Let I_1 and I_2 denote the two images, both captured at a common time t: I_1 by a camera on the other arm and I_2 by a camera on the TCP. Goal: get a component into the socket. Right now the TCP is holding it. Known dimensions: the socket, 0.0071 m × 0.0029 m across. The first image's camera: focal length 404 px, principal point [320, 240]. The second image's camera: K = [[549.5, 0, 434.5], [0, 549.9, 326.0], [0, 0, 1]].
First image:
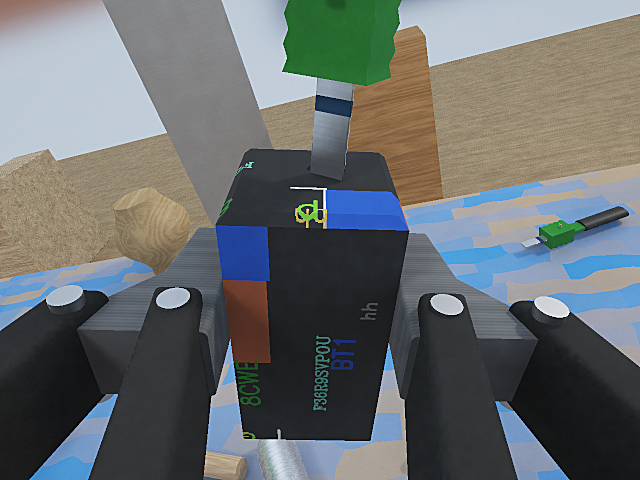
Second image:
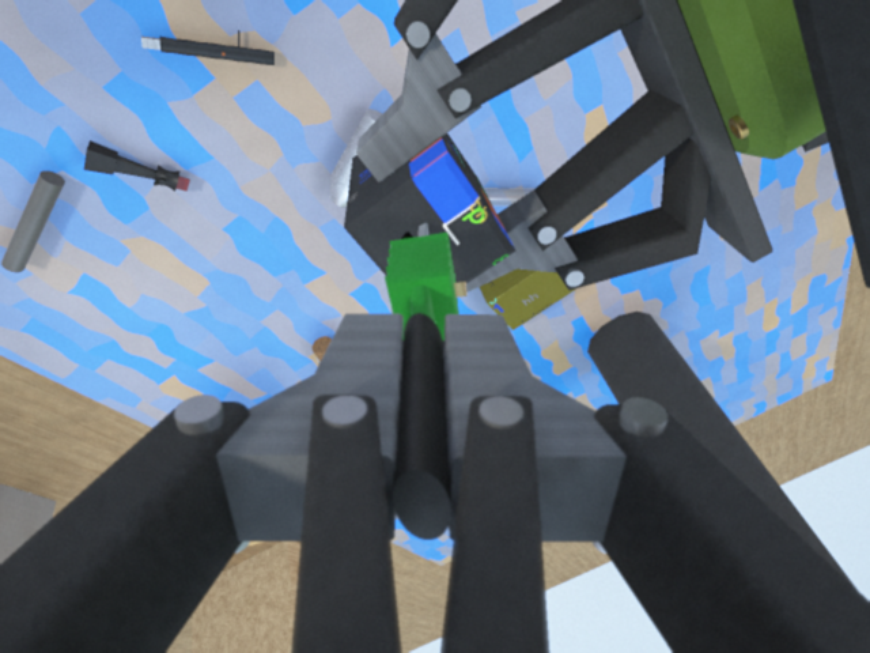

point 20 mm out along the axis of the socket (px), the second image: [418, 288]
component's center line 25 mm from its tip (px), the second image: [424, 289]
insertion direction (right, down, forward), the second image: [-0.09, -0.53, 0.84]
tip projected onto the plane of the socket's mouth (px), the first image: [328, 176]
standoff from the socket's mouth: 0.3 mm
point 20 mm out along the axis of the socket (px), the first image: [331, 47]
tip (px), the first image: [328, 174]
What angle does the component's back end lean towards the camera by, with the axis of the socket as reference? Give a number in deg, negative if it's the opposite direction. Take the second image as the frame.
1
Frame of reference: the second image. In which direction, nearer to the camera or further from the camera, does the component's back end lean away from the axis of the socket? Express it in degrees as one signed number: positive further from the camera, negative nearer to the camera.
-1
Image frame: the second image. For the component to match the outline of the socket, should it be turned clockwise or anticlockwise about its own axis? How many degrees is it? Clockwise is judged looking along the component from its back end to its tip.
anticlockwise, 26°
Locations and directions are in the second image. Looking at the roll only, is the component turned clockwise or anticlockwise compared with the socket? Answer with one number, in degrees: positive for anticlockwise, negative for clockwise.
-26
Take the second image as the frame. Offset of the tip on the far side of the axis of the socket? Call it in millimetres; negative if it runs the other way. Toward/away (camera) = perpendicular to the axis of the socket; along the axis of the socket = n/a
-1.9
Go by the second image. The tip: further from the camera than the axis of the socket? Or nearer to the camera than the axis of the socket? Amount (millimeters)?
nearer, 1.9 mm
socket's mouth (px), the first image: [326, 167]
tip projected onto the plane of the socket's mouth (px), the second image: [424, 235]
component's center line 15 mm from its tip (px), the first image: [337, 83]
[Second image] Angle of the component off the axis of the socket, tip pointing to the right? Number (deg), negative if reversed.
4
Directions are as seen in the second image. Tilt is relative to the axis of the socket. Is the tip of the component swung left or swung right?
It's swung right.
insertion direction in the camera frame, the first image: [-0.03, 0.83, 0.56]
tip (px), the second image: [424, 236]
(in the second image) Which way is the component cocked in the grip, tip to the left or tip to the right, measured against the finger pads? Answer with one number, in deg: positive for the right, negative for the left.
0
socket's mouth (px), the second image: [412, 245]
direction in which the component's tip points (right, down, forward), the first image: [-0.09, 0.86, 0.51]
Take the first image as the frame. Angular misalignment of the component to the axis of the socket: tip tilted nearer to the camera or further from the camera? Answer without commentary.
nearer
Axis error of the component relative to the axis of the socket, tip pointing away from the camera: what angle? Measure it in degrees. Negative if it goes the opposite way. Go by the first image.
-4
